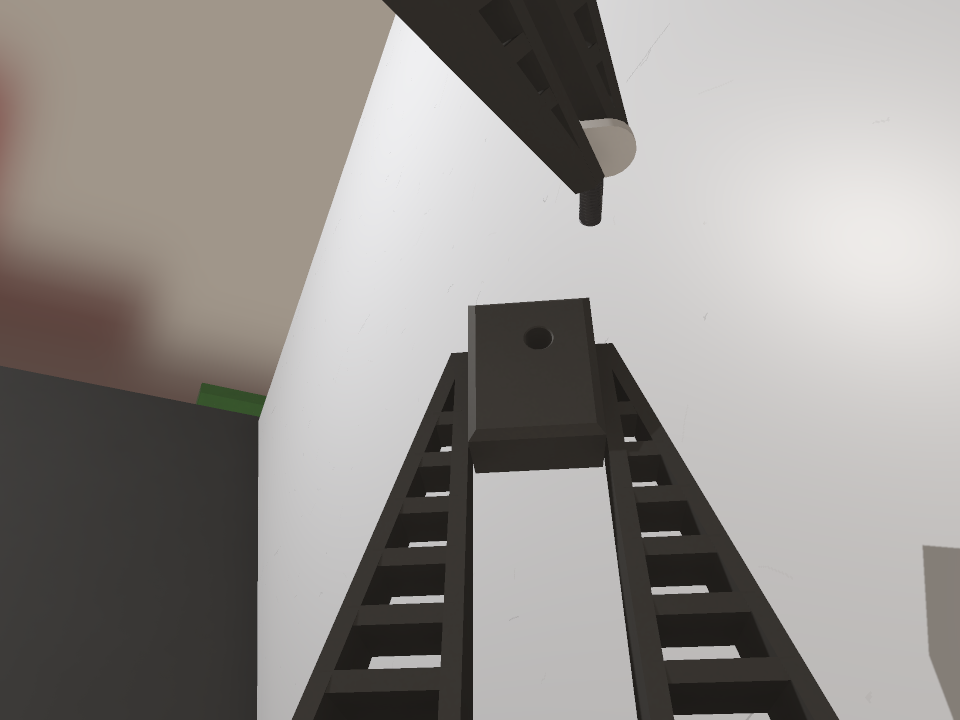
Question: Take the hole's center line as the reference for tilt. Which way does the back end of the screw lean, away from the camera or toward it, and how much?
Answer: Away from the camera, 6 degrees.
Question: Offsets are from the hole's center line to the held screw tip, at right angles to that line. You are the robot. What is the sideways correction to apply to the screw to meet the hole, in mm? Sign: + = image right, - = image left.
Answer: -10.9 mm
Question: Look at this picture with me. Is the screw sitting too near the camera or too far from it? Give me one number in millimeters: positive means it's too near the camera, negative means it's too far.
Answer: -26.1 mm
